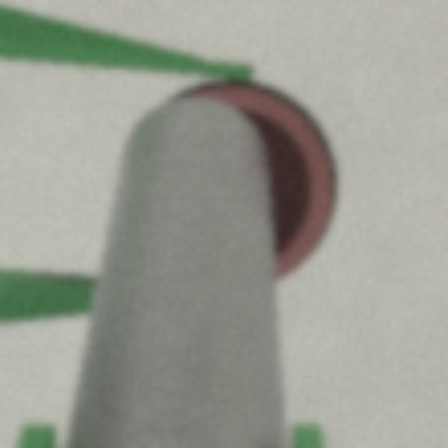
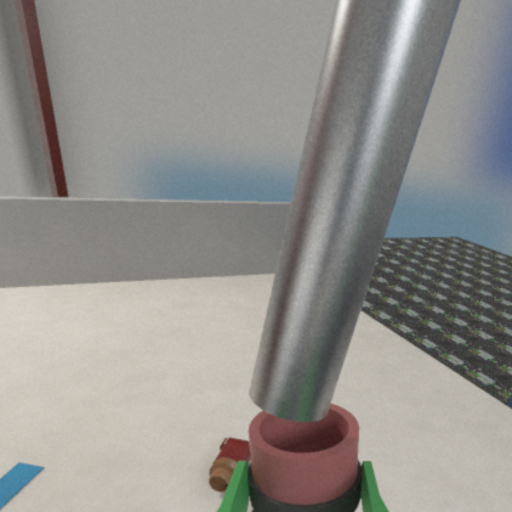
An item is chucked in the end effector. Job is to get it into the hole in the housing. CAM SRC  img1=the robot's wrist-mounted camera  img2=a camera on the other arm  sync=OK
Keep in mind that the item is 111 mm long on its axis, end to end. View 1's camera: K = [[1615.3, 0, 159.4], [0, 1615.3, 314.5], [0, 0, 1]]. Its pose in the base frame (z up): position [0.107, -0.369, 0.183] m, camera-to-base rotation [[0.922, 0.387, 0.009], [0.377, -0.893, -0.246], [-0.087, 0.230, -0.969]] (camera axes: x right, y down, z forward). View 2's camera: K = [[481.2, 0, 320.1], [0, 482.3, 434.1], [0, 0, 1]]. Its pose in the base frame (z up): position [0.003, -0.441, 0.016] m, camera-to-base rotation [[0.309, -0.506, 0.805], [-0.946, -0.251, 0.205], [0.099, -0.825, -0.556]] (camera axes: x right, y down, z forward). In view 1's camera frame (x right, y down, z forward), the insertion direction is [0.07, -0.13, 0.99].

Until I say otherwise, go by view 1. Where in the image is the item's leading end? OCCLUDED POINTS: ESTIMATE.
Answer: [193, 168]
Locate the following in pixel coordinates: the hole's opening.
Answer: [228, 191]
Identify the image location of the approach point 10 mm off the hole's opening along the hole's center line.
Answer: [226, 195]
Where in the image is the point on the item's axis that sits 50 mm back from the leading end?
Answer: [185, 306]
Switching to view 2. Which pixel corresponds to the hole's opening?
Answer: [304, 426]
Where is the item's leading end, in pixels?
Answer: [289, 400]
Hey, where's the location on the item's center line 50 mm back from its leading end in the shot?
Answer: [345, 192]
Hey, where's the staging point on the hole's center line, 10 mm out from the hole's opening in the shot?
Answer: [303, 395]
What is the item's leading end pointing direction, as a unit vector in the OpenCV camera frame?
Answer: [-0.27, 0.83, 0.49]
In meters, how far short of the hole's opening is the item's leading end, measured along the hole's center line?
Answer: 0.011 m
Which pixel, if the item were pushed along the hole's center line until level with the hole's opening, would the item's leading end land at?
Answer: [290, 436]
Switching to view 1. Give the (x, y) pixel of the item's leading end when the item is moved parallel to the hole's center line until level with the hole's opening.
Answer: [197, 165]
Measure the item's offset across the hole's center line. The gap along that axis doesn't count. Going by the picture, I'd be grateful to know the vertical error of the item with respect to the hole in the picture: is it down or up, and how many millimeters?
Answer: Up, 4 mm
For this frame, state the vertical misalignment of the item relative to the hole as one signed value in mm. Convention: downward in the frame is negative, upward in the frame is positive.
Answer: +4 mm
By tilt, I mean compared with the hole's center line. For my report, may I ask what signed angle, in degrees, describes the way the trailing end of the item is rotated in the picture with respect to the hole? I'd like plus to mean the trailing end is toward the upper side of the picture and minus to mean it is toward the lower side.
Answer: -15.8°
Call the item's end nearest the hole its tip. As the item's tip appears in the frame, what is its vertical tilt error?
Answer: Tip tilted up
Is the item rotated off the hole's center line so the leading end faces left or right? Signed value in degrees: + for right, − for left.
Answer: -1.6
